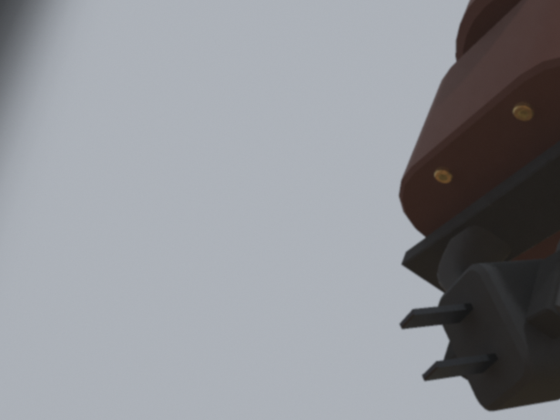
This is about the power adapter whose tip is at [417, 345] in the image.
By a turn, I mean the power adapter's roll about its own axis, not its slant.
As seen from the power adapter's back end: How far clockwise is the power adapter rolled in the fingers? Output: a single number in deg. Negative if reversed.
11.4
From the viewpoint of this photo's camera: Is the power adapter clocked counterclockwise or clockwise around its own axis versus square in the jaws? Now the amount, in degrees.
counterclockwise, 11.4°
